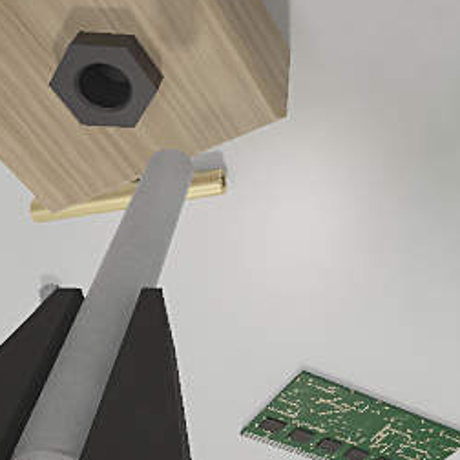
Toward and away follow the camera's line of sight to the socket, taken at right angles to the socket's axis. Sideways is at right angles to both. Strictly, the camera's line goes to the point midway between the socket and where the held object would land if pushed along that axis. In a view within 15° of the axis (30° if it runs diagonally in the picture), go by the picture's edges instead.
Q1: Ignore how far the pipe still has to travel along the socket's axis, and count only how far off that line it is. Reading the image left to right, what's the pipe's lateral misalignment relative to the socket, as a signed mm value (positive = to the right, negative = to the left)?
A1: +17.5 mm

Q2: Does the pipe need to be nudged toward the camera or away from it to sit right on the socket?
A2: Toward it

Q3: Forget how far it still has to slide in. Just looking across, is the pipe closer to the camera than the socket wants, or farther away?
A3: farther away

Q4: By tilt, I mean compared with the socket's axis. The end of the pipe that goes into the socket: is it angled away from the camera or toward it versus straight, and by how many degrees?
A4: Away from the camera, 3°

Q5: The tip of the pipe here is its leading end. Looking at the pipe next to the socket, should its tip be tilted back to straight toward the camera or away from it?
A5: Its tip should be tilted back toward the camera.

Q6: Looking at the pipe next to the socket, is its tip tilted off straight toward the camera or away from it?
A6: Its tip is tilted off away from the camera.

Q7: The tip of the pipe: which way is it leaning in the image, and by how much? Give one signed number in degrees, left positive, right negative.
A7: -3°
